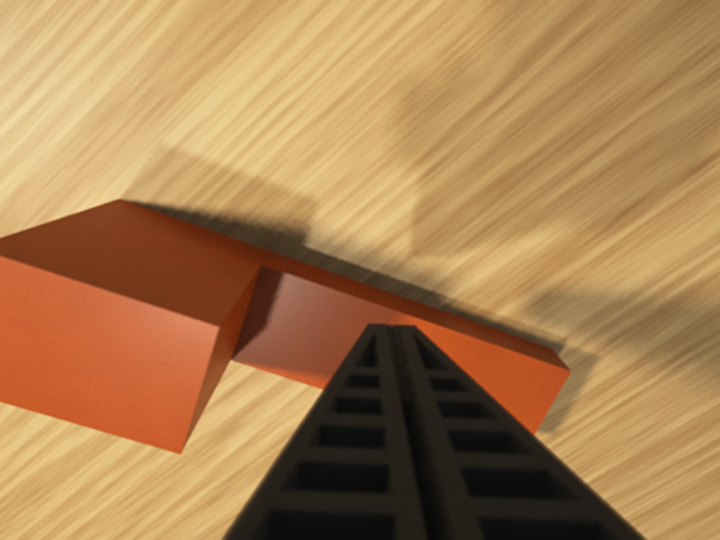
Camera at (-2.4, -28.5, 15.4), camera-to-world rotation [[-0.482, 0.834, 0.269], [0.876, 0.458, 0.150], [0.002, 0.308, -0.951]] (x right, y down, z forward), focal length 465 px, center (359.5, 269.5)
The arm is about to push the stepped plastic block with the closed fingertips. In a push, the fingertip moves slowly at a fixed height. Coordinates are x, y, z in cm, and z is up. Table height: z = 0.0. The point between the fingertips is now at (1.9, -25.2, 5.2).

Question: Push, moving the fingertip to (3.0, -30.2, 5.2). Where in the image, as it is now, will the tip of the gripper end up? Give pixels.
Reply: (184, 293)

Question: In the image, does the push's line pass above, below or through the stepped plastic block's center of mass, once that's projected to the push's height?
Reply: Above it

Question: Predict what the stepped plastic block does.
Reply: It slides, and turns counterclockwise by about 10° (seen from above).

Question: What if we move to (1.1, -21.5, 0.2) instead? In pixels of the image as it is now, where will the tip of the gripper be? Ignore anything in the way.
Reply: (482, 310)

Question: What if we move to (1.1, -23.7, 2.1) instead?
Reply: (439, 301)

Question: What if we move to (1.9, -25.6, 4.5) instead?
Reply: (374, 328)
